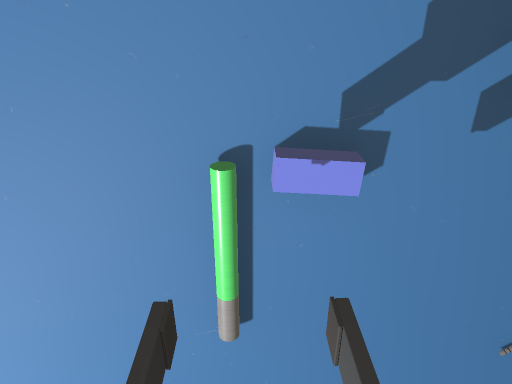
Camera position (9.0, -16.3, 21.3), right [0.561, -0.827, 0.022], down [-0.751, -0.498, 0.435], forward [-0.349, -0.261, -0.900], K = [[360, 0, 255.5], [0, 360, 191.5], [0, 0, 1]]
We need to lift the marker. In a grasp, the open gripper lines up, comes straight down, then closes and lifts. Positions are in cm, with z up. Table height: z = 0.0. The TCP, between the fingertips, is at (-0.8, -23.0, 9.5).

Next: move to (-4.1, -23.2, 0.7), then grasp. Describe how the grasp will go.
It's held firmly, and lifts cleanly.

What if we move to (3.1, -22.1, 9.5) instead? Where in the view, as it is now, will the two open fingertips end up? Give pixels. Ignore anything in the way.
(202, 247) and (371, 244)

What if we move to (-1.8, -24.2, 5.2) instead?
(199, 282) and (317, 279)

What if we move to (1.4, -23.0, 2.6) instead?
(213, 207) and (327, 206)

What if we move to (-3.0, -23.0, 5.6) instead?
(168, 291) and (288, 289)

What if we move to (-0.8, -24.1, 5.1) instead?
(206, 267) and (327, 265)

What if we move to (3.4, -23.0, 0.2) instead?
(233, 166) and (339, 164)

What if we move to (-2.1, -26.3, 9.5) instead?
(223, 364) and (363, 360)
